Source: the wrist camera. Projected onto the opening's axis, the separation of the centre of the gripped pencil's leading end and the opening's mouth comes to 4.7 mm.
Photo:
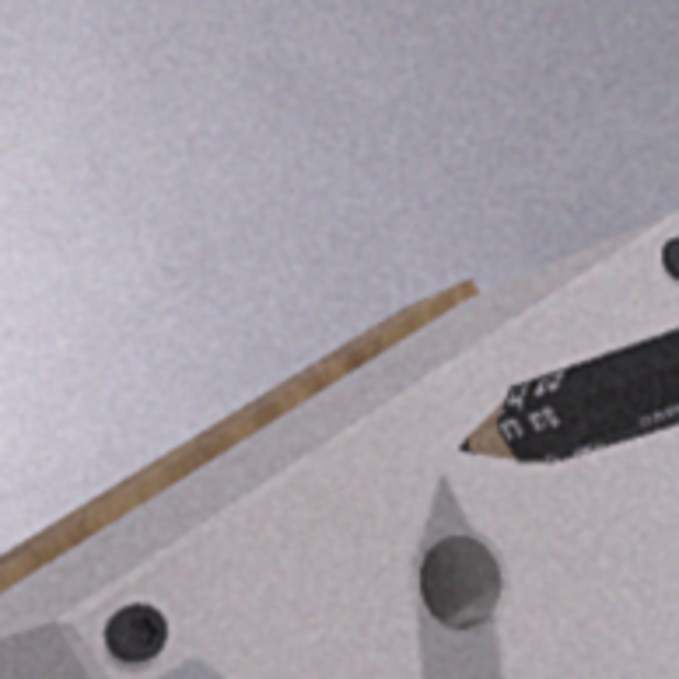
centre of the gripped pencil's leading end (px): (462, 448)
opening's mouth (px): (464, 581)
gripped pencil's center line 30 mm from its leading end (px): (620, 396)
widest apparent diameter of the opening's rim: 95 px
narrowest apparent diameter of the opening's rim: 82 px
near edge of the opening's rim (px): (424, 594)
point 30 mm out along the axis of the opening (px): (620, 538)
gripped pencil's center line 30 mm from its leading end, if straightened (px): (619, 394)
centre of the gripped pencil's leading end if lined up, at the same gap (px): (487, 574)
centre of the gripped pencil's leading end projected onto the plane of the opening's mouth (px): (440, 455)

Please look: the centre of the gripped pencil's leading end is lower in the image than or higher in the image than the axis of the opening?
higher

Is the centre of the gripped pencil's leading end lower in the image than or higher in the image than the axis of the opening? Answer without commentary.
higher
